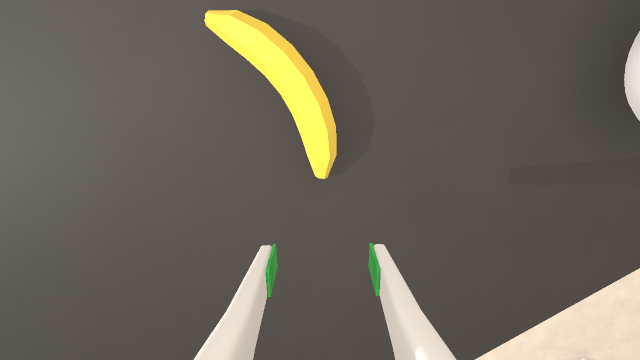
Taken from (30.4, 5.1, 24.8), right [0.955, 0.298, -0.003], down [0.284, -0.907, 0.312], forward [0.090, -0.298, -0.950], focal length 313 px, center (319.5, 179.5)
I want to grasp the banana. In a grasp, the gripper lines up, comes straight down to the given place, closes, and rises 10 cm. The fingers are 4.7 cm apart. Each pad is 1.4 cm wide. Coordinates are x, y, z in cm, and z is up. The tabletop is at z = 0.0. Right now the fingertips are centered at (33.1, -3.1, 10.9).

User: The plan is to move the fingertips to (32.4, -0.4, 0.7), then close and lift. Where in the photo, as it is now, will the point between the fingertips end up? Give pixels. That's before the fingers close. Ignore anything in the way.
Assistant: (323, 154)

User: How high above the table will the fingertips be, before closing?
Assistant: 0.7 cm

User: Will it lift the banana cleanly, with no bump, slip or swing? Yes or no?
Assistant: Yes
